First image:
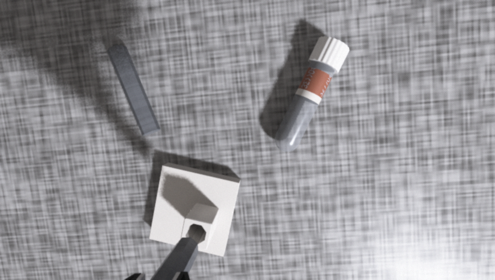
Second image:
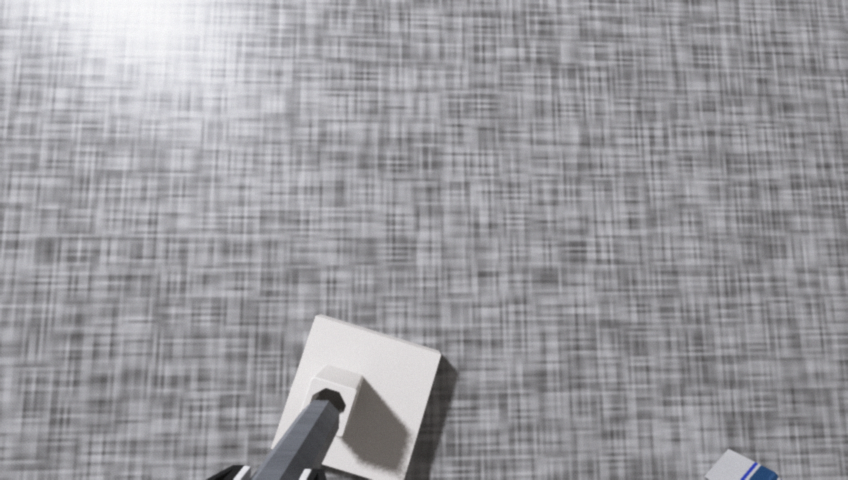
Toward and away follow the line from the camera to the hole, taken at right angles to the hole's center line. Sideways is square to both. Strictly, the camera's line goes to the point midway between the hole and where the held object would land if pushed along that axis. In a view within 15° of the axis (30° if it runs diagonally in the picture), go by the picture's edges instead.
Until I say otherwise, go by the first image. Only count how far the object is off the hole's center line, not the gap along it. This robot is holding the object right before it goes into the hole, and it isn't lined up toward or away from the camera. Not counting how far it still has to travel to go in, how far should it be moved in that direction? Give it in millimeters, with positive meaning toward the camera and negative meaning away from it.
+0.7 mm
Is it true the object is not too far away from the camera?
No
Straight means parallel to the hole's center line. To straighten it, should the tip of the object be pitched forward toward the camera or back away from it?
The tip should be pitched forward toward the camera.
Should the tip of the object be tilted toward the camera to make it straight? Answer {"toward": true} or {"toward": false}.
{"toward": true}
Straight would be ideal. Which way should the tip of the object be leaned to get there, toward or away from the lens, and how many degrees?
Toward the lens, 7°
